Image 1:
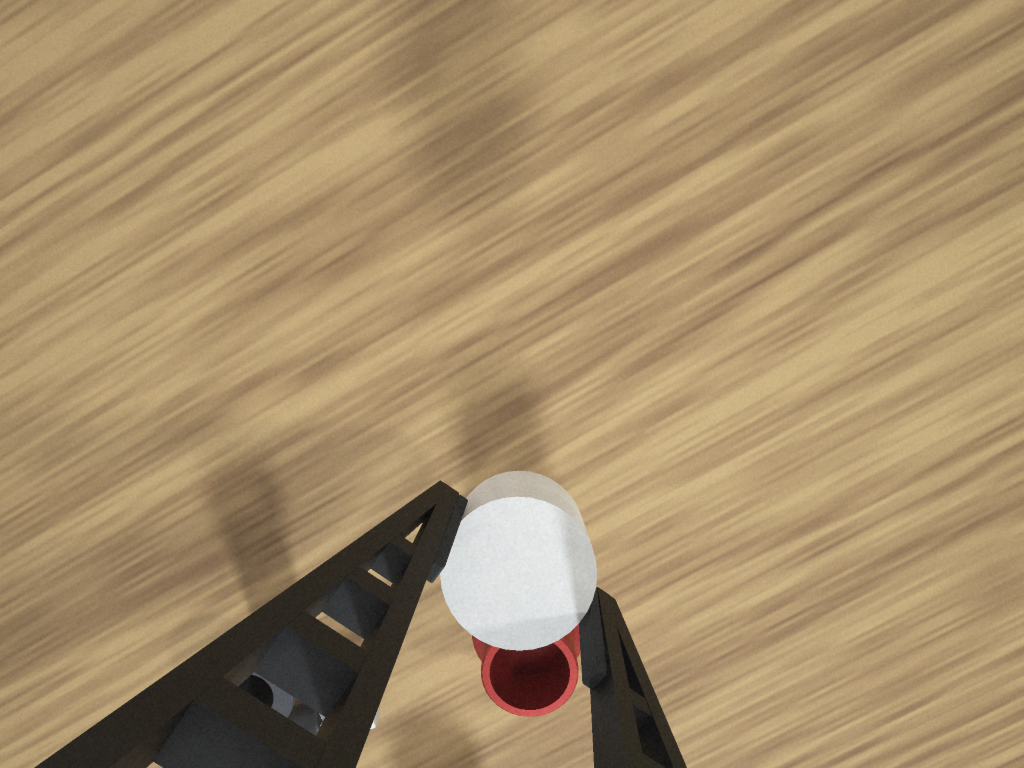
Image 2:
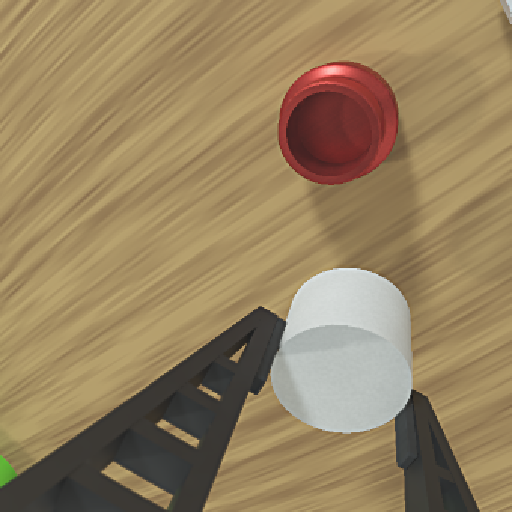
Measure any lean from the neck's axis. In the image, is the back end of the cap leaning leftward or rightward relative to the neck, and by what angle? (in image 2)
Rightward, 2°
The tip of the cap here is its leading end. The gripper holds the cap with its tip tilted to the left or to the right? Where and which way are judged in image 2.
The tip is tilted to the left.
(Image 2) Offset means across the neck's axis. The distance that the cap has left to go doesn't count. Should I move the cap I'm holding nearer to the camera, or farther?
I should move it nearer.
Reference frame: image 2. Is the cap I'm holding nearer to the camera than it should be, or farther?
It's farther than it should be.
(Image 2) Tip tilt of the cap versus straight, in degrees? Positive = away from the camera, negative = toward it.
-4°
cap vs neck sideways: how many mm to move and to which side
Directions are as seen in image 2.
20.0 mm, left
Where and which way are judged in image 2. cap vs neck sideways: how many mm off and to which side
20.0 mm, right
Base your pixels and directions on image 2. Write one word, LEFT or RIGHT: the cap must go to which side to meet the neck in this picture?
LEFT
